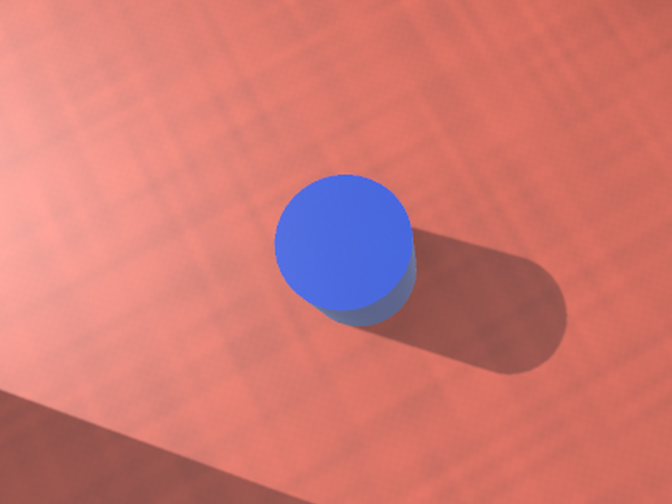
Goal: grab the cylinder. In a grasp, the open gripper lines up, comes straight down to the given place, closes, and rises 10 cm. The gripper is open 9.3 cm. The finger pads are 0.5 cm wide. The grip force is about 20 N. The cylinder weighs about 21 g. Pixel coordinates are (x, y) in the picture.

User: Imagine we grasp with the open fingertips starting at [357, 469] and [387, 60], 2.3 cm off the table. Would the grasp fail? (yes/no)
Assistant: no
